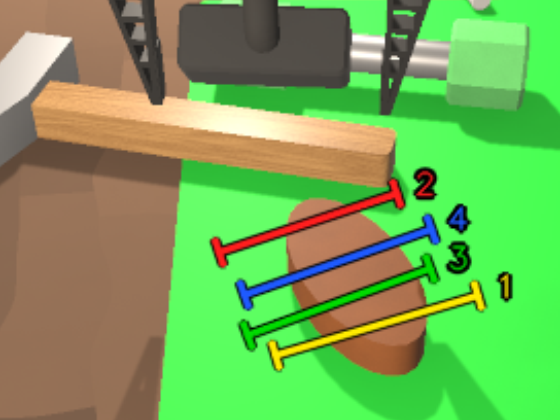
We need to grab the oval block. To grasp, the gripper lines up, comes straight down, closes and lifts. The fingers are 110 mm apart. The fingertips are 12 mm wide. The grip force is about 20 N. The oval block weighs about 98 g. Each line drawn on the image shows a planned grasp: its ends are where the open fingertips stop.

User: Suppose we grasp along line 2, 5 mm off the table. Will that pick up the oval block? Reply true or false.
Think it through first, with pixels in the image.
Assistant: Open fingertips: [219, 252] and [396, 193]
Way in: clear.
The fingers overlap it by 16 mm from their tips.
They only catch its edge, so the first finger pushes it aside.
Answer: false
